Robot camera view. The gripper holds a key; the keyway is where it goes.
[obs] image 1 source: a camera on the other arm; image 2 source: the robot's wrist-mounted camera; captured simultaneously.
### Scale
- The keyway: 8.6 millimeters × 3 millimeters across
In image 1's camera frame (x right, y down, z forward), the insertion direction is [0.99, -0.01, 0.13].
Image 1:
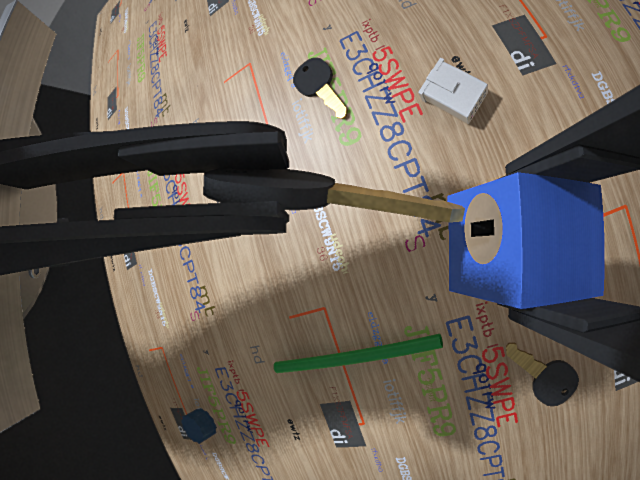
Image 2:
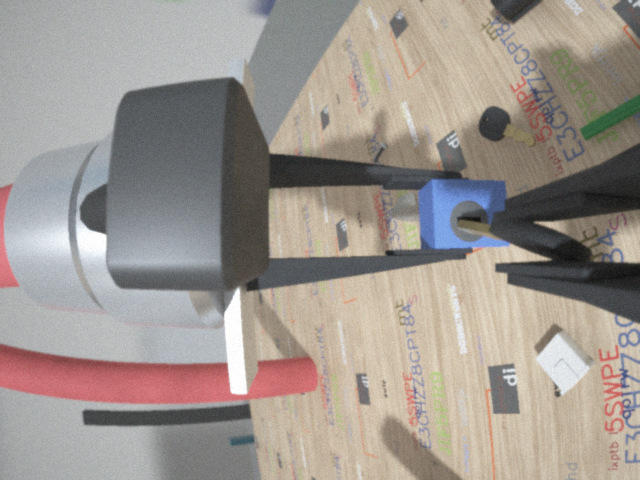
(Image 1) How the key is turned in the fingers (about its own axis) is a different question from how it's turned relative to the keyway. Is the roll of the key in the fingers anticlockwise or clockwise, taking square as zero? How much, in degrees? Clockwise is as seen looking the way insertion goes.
Clockwise, 19 degrees

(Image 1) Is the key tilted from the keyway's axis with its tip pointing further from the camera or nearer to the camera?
Nearer

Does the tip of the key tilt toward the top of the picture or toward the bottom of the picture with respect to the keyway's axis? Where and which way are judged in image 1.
Down

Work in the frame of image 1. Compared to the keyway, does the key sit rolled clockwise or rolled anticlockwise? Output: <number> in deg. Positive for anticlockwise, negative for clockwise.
-20

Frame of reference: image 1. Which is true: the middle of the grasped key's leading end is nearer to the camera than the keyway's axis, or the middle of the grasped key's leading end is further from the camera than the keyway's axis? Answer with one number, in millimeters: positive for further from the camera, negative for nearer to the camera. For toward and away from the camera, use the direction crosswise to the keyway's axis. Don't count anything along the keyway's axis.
-4.5

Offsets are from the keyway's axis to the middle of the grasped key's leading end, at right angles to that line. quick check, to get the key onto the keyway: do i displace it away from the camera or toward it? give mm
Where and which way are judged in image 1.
away from the camera, 4.5 mm
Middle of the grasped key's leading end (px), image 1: (462, 213)
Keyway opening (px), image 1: (482, 228)
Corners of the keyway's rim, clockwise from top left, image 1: (470, 222), (494, 219), (494, 235), (471, 237)
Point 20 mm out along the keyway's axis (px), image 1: (385, 227)
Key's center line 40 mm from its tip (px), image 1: (239, 180)
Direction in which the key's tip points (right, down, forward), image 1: [0.98, 0.15, -0.09]
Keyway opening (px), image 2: (469, 221)
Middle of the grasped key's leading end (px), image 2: (463, 226)
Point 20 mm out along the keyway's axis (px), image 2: (493, 214)
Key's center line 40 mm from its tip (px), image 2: (559, 246)
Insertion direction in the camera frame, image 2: [0.07, 0.02, 1.00]
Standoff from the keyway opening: 7.2 mm
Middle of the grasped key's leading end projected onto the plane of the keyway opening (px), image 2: (456, 228)
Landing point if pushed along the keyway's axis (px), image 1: (495, 214)
